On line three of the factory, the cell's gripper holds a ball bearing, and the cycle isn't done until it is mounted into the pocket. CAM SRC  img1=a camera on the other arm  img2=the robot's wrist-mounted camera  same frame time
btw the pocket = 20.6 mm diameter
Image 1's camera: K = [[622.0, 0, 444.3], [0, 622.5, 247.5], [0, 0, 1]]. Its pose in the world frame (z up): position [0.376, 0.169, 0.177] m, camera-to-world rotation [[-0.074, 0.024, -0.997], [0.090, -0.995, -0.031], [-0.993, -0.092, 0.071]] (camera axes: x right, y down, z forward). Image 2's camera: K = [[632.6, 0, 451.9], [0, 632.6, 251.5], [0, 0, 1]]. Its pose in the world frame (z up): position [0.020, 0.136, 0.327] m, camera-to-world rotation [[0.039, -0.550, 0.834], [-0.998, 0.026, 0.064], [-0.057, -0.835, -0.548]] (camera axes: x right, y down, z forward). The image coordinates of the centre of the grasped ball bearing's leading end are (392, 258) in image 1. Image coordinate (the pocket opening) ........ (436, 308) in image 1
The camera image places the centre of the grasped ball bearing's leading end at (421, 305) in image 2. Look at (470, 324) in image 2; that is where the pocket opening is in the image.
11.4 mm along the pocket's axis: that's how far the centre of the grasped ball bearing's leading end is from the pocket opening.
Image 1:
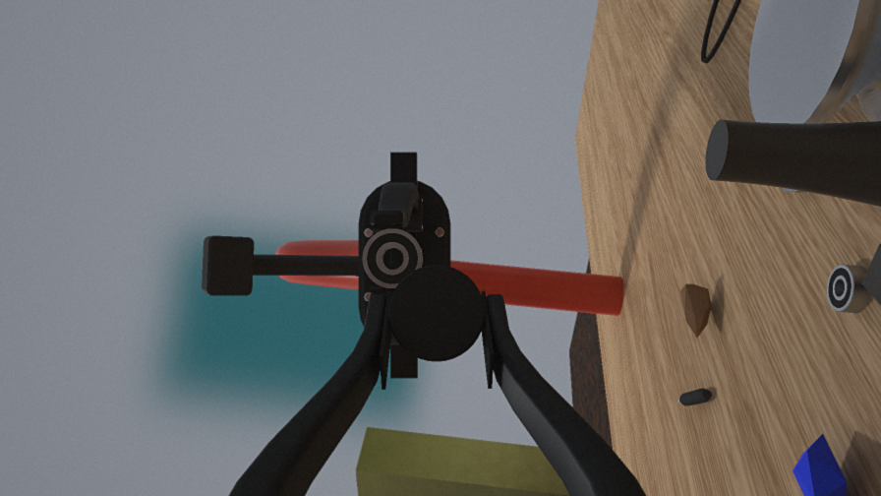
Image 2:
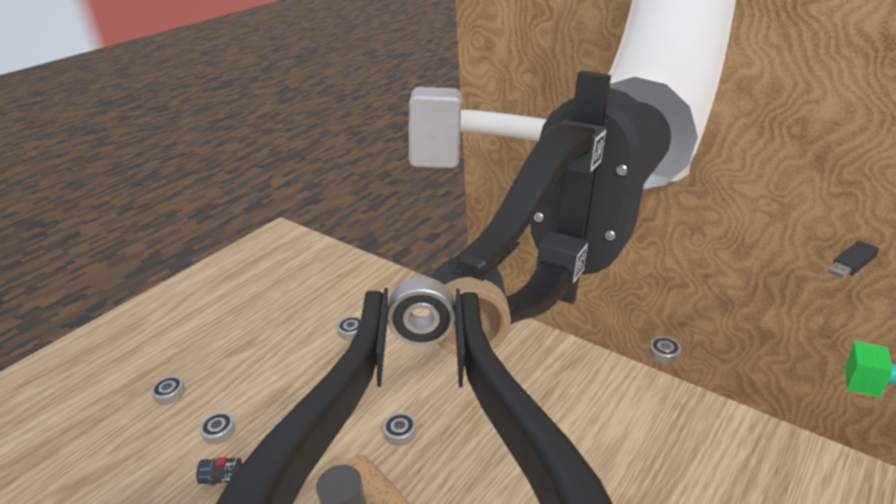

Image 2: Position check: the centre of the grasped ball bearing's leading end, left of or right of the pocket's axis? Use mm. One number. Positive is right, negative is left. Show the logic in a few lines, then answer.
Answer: Leading end at (421, 305), pocket at (470, 324)
Gap along the axis ≈ 11.4 mm
Pushed straight in, it lands at (422, 285)
Its miss has a component of 46.5 px left
Scale that way ≈ 3.09 px/mm
Offset = 46.5 / 3.09 = 15.0 mm
Answer: -15.0
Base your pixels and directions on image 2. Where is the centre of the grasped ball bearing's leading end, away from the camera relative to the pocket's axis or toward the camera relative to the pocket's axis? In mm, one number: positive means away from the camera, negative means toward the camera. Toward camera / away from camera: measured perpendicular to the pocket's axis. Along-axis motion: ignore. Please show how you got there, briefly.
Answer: Leading end at (421, 305), pocket at (470, 324)
Gap along the axis ≈ 11.4 mm
Pushed straight in, it lands at (422, 285)
Its miss has a component of 40.9 px toward the camera
Scale that way ≈ 2.59 px/mm
Offset = 40.9 / 2.59 = 15.8 mm
Answer: -15.8
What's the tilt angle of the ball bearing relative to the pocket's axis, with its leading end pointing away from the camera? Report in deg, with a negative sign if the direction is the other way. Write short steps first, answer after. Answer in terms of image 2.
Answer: Leading end at (421, 305)
10 mm back along its center line: (421, 324)
If it were straight, that would be at (421, 324)
The difference has a component of 0.0 px away from the camera
At about 2.86 px/mm, that's 0.0 / 2.86 = 0.0 mm
Its tail end leans asin(0.0 / 10) = 0° that way
Answer: 0
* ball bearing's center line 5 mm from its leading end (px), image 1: (393, 258)
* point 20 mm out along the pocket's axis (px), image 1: (436, 305)
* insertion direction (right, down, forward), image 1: [0.01, -0.04, -1.00]
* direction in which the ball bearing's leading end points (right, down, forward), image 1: [0.01, -0.04, -1.00]
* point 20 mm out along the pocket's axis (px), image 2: (474, 363)
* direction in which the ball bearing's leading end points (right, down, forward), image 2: [-0.03, -0.48, 0.88]
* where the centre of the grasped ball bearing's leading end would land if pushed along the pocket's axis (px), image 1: (389, 257)
